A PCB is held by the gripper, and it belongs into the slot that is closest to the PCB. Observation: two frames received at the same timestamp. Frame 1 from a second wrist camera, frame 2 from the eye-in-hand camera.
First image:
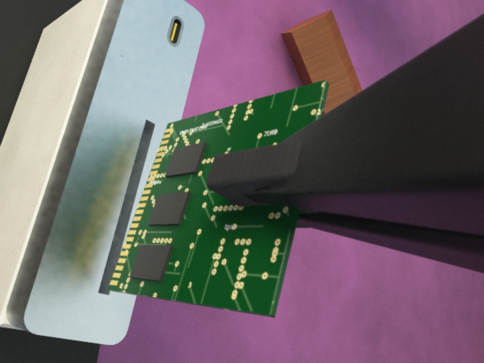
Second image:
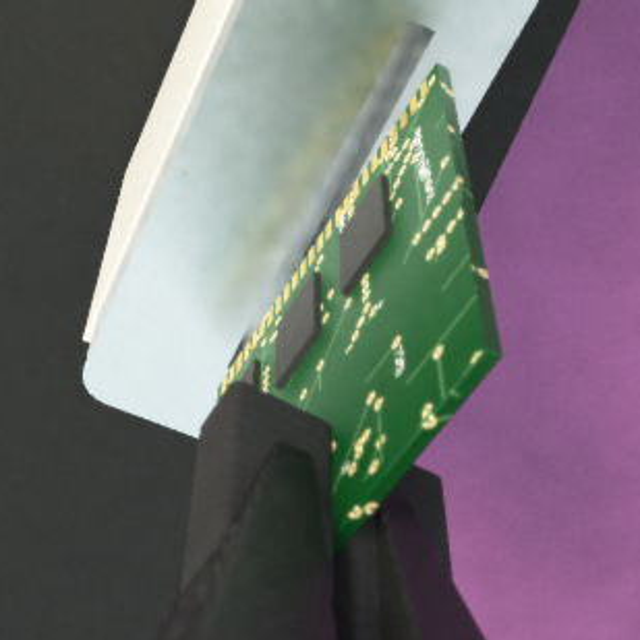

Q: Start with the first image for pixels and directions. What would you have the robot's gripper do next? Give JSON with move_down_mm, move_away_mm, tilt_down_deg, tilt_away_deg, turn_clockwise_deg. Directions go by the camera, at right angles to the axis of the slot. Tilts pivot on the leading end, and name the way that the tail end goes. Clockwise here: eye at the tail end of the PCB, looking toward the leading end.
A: {"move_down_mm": -0.1, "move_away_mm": -0.2, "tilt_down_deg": 0, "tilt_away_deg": 0, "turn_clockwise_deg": -6}
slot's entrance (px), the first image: (128, 203)
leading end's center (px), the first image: (141, 202)
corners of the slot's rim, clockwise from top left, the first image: (146, 119), (155, 124), (108, 295), (98, 292)
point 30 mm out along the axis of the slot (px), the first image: (193, 197)
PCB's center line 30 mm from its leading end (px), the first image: (211, 196)
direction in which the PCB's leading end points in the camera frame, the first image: [-0.70, 0.08, 0.71]
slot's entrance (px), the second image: (321, 215)
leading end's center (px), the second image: (323, 241)
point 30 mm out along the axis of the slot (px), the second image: (321, 346)
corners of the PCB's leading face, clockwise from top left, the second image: (433, 65), (445, 73), (230, 387), (220, 382)
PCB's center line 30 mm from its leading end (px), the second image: (323, 381)
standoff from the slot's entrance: 7 mm
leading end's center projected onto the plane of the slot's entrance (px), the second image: (323, 215)
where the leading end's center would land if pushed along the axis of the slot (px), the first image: (129, 203)
